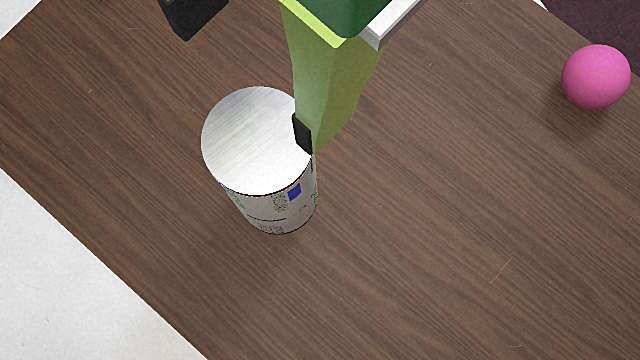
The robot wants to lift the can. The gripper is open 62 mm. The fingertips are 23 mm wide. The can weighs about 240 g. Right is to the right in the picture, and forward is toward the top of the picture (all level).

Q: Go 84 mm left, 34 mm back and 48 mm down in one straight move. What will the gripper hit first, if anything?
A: Nothing
